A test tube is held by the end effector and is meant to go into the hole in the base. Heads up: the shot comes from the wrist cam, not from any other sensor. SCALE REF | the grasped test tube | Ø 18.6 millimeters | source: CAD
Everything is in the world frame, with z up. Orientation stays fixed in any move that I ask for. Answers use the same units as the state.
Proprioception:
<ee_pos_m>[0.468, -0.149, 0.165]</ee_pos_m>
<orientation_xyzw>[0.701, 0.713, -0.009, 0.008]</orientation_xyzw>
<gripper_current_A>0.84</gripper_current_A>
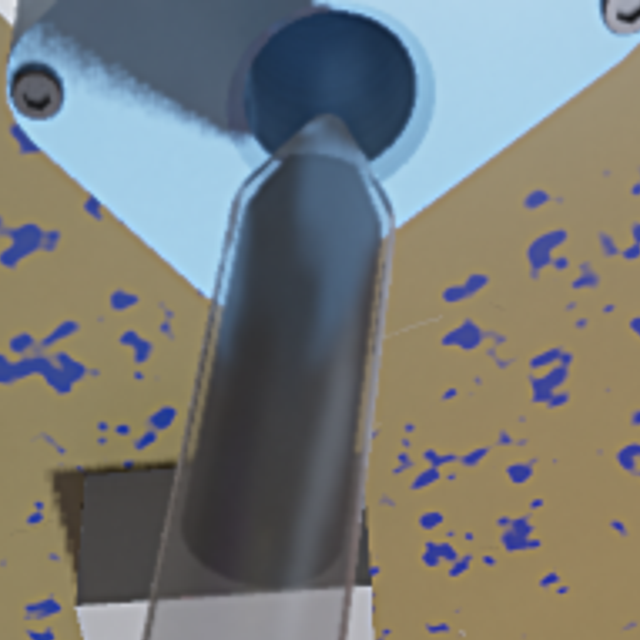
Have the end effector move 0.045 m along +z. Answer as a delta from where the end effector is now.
[0.000, 0.000, 0.045]
